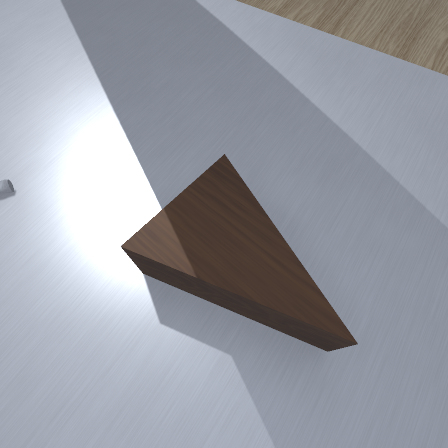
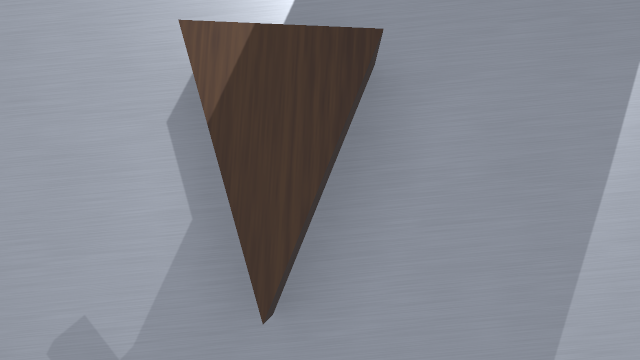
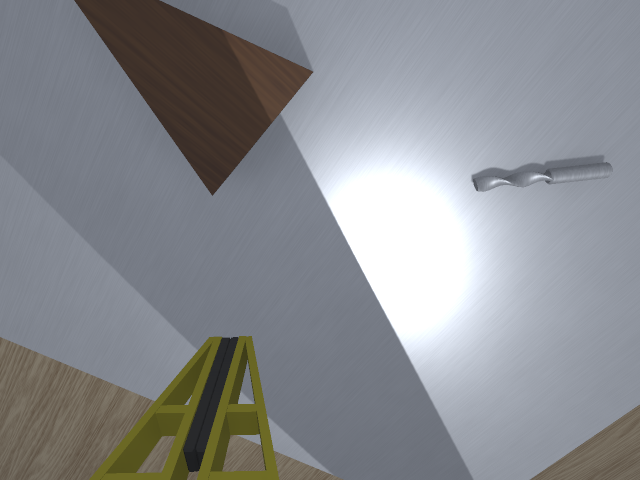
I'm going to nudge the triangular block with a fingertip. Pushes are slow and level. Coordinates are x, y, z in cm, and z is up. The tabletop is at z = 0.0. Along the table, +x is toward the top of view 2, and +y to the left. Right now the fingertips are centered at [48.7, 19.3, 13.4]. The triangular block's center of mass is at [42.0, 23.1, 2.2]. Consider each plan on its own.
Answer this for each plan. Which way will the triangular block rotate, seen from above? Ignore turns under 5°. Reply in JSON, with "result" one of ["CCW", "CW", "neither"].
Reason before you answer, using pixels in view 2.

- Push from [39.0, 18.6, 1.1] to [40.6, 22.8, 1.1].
Center of mass: [279, 132]
Path: [388, 207] to [288, 169]
Looking along the push, its line passes 1.2 cm left of the center of mass.
Pushing on the left turns it clockwise.
Answer: {"result": "CW"}

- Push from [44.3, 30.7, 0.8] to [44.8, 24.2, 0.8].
Center of mass: [279, 132]
Path: [106, 85] to [255, 74]
Looking along the push, its line passes 2.9 cm left of the center of mass.
Pushing on the left turns it clockwise.
Answer: {"result": "CW"}
